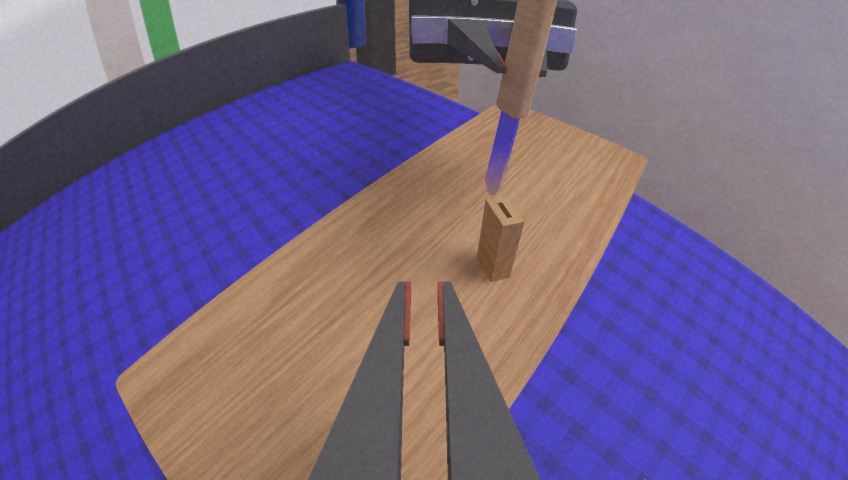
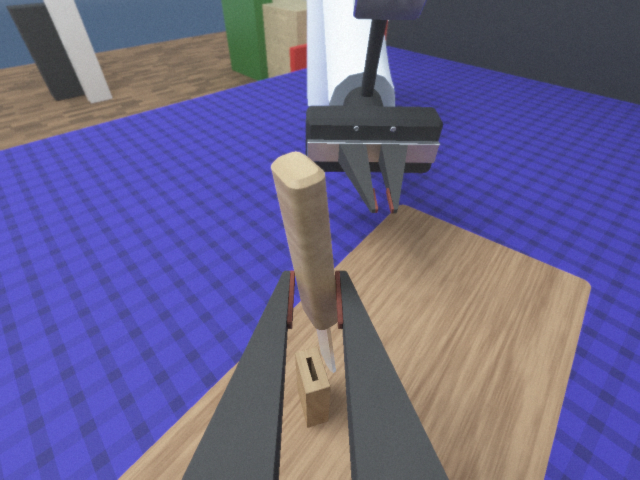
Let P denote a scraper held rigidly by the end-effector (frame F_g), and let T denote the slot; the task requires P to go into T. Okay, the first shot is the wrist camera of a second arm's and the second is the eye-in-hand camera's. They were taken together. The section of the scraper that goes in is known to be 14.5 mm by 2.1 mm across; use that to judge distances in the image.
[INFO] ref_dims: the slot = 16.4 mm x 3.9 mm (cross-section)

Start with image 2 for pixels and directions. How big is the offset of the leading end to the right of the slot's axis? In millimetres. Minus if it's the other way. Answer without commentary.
10.9
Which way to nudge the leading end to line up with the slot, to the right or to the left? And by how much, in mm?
left, 10.9 mm
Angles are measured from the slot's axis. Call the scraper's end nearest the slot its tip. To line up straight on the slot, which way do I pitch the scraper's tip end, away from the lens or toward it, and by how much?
Toward the lens, 1.9°
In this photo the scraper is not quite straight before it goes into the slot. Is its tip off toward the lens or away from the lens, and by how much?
Away from the lens, 1.9°
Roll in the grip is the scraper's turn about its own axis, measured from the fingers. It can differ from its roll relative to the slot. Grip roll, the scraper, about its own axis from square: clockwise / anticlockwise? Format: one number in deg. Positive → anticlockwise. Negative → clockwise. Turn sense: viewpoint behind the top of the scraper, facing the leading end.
29.0
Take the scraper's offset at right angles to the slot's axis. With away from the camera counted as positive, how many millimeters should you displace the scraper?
4.2 mm
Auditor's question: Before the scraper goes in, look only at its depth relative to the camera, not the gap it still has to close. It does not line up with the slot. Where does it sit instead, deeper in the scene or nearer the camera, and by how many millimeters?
Nearer the camera, 4.2 mm
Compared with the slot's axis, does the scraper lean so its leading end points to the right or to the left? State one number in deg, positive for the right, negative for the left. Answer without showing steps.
5.8
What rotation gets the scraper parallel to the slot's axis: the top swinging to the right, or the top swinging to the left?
right
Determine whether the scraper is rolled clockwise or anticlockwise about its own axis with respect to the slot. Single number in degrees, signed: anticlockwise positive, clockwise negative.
12.5
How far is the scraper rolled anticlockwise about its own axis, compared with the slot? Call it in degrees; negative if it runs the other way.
12.5
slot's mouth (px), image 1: (504, 209)
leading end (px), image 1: (490, 193)
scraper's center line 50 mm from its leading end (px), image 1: (507, 127)
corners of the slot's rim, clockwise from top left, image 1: (497, 203), (502, 202), (512, 217), (507, 218)
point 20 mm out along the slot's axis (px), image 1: (509, 186)
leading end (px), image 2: (329, 367)
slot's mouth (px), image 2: (312, 368)
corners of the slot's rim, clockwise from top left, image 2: (305, 358), (311, 356), (318, 379), (312, 381)
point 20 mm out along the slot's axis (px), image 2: (311, 353)
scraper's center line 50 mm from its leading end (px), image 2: (322, 324)
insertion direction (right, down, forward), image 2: [0.00, 0.74, 0.67]
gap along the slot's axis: 10.4 mm
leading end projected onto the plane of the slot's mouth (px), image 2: (328, 375)
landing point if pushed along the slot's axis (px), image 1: (488, 205)
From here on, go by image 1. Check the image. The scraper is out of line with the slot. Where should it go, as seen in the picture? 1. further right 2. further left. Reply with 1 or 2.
1
